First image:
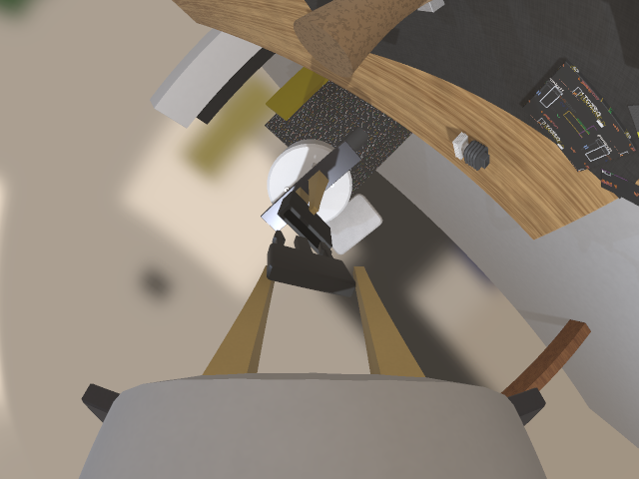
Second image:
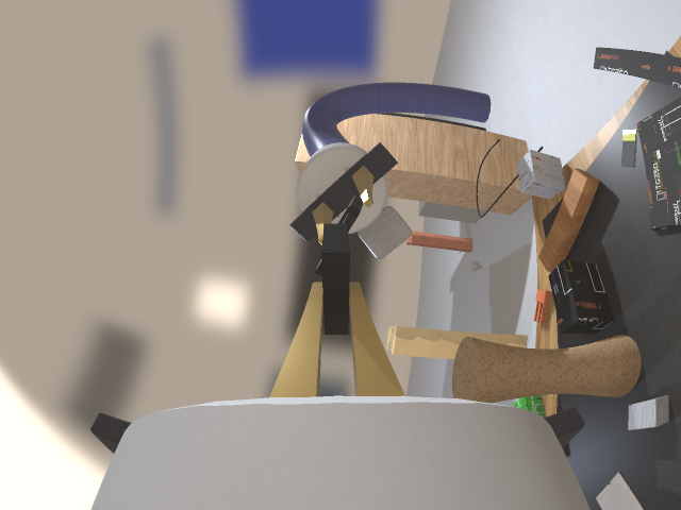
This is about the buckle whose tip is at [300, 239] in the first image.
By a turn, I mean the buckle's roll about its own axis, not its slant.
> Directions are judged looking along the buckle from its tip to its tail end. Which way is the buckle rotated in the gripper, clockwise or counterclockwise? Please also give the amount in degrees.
Counterclockwise, 18 degrees
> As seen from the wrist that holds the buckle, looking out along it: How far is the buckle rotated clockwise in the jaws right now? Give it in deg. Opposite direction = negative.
18
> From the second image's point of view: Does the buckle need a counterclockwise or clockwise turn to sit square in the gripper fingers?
Clockwise
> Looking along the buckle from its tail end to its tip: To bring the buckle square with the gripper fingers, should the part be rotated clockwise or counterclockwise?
Counterclockwise
